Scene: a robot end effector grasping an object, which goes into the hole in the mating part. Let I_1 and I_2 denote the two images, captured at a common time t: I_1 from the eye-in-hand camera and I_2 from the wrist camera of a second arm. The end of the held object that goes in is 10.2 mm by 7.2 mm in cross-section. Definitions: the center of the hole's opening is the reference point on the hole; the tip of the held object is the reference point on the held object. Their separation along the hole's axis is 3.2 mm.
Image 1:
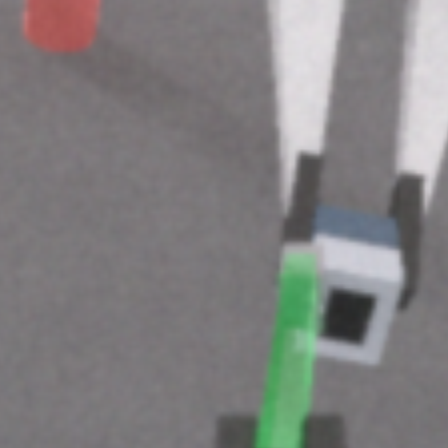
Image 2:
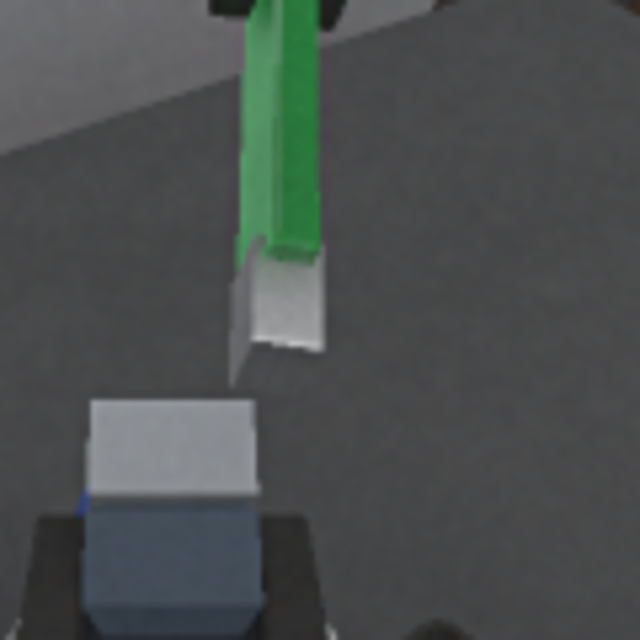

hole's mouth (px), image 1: [347, 316]
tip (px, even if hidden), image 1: [303, 269]
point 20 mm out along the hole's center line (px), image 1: [348, 388]
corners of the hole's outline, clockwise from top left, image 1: [331, 286], [377, 295], [362, 346], [317, 337]
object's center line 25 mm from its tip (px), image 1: [295, 339]
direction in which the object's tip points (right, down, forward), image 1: [0.05, -0.28, 0.96]
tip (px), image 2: [275, 369]
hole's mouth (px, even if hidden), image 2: [172, 455]
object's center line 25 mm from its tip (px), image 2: [277, 173]
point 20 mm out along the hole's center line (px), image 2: [172, 307]
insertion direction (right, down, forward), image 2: [0.00, 0.69, -0.72]
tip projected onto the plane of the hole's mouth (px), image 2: [276, 394]
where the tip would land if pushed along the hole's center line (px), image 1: [304, 259]
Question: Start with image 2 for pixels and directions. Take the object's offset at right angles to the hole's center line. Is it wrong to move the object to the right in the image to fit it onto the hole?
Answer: Yes
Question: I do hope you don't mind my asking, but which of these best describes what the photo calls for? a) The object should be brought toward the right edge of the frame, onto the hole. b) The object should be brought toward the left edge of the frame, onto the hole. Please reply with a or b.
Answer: b
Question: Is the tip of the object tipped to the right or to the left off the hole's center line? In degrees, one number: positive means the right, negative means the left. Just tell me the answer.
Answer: -3.5
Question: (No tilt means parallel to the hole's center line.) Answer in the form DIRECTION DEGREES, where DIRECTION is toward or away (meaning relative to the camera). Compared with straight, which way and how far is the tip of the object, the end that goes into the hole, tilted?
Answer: away 7.4
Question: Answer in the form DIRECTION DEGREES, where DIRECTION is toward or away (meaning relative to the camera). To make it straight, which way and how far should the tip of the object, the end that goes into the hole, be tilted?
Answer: toward 7.4
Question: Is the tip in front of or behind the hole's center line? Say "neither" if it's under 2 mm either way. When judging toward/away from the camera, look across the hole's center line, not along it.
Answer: in front
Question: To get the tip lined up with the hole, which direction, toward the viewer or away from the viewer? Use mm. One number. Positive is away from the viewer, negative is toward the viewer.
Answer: 10
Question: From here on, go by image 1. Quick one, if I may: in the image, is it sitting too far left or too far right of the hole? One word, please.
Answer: left
